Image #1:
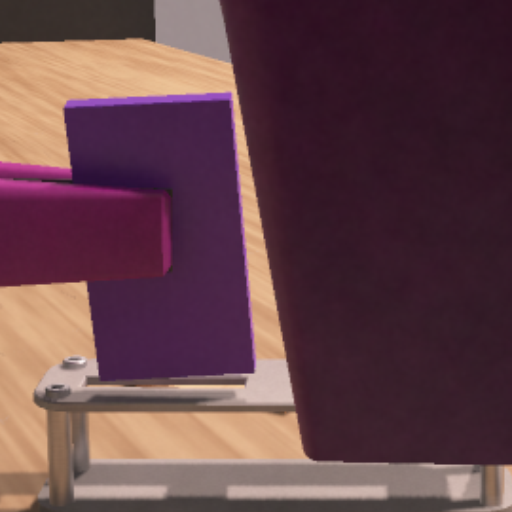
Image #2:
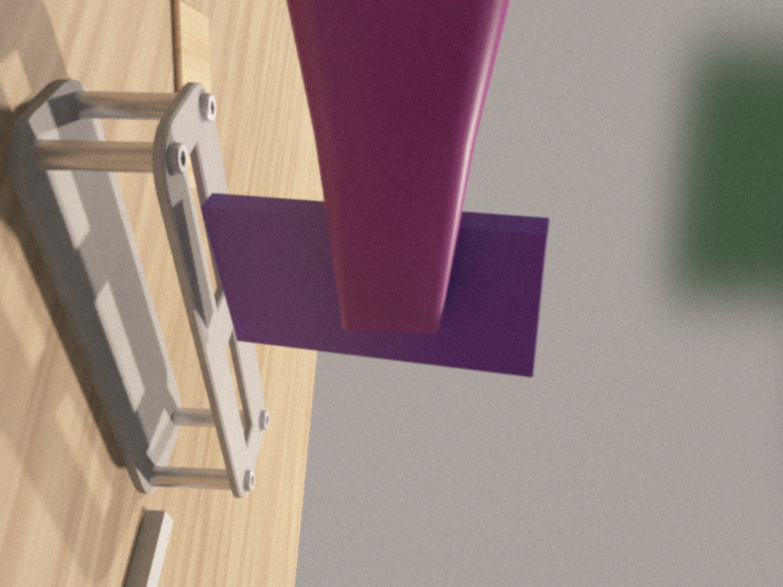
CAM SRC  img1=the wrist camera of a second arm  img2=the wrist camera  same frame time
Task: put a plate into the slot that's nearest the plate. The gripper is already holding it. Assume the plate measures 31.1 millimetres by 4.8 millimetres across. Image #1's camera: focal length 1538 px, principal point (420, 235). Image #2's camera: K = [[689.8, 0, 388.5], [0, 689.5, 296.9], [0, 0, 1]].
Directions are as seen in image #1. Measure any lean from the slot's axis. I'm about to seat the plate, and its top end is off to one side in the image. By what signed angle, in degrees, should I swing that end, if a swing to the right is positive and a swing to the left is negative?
4.7°
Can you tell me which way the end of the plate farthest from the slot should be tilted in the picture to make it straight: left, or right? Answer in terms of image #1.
Right
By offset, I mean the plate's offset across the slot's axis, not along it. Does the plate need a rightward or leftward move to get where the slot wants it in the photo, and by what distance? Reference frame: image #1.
Leftward, 3 mm
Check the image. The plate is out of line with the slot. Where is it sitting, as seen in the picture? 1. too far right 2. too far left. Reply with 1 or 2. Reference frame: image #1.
1
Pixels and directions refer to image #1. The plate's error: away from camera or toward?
Toward the camera.
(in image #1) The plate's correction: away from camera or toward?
Away from the camera.
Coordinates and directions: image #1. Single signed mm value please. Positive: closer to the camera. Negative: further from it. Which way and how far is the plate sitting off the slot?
8
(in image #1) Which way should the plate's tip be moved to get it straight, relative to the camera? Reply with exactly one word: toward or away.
toward
